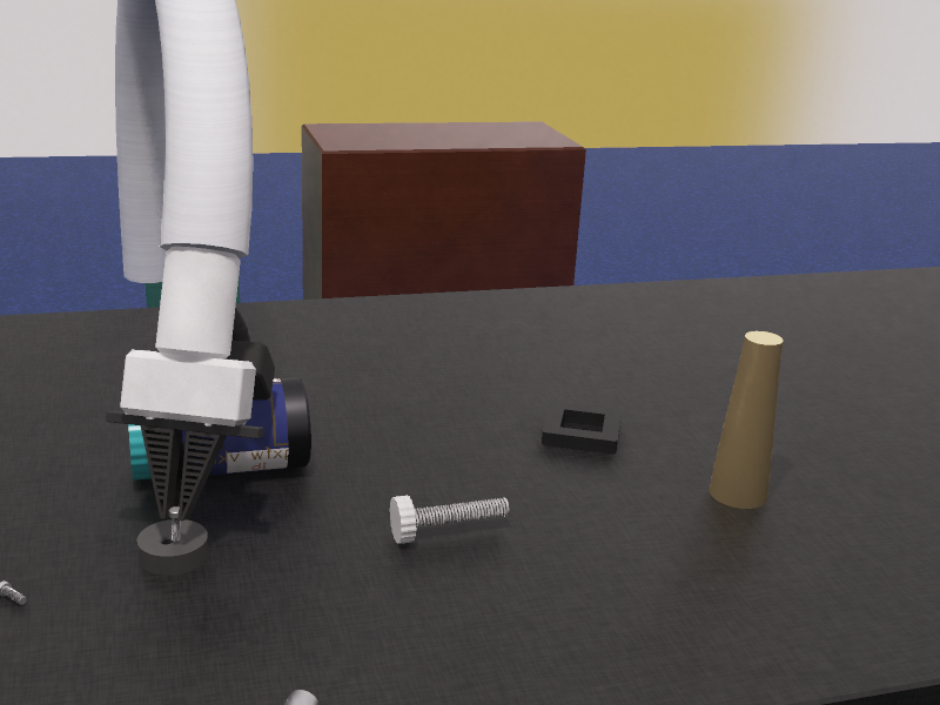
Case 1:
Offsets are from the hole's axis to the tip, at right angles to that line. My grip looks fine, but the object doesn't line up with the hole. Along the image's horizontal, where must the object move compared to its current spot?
To the left of it.

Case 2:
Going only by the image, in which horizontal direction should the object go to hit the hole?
Leftward

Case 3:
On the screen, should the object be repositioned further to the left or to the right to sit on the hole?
It should be repositioned further to the left.

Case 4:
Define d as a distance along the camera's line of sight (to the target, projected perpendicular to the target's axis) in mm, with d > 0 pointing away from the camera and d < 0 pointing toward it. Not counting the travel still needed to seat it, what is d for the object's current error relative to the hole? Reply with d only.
-4.0
